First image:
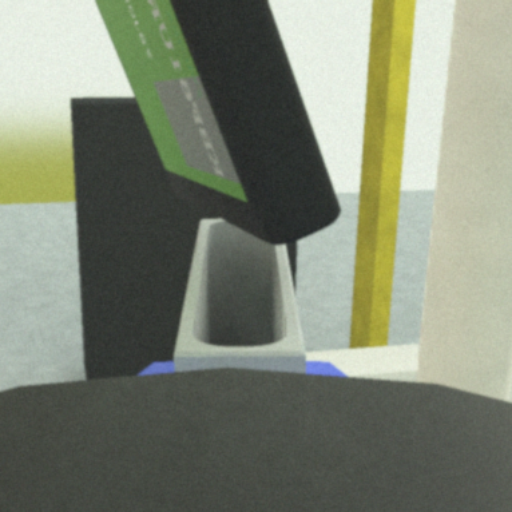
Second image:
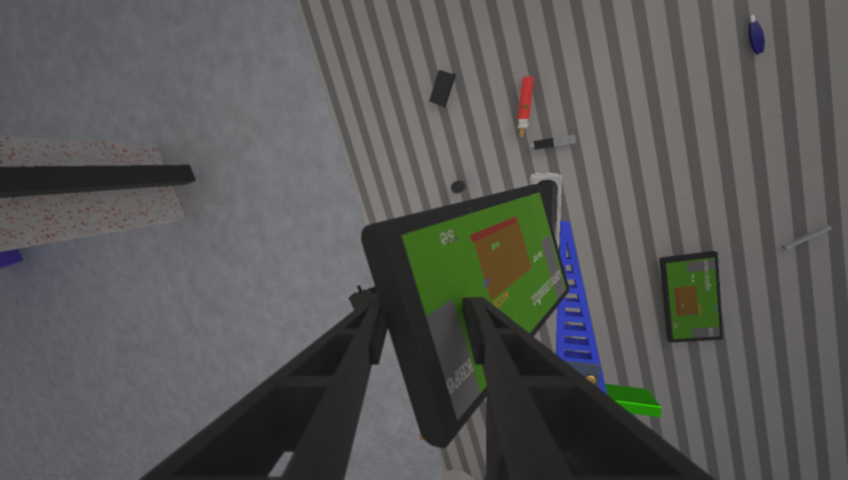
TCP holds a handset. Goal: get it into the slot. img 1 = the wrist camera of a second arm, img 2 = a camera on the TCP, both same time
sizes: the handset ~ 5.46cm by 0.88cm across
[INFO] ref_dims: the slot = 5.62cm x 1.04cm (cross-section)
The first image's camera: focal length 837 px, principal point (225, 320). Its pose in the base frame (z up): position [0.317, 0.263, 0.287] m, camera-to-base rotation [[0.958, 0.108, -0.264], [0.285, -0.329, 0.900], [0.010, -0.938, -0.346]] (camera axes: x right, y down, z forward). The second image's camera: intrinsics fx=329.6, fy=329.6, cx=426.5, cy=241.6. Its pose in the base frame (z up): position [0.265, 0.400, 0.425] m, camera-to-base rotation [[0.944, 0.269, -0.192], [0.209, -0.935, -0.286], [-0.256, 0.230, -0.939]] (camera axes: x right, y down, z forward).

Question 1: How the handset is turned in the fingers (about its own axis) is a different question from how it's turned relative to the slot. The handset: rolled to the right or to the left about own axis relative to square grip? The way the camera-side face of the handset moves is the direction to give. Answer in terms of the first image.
right

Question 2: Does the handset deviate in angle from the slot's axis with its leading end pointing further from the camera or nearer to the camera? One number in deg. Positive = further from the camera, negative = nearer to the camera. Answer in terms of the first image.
1

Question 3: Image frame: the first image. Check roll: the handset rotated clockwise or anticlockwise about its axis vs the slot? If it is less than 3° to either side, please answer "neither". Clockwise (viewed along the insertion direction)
anticlockwise

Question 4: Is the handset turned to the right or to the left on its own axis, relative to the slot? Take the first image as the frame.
right
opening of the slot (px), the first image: (240, 268)
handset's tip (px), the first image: (242, 204)
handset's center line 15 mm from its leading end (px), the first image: (200, 95)
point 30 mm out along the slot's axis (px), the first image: (238, 35)
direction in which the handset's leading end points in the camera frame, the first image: [0.36, 0.87, 0.33]
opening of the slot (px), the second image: (544, 236)
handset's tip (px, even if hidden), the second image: (546, 240)
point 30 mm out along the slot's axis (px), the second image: (548, 252)
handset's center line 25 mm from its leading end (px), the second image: (527, 253)
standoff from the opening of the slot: 8.9 mm
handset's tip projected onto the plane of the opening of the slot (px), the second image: (545, 236)
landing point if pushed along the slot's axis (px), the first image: (243, 268)
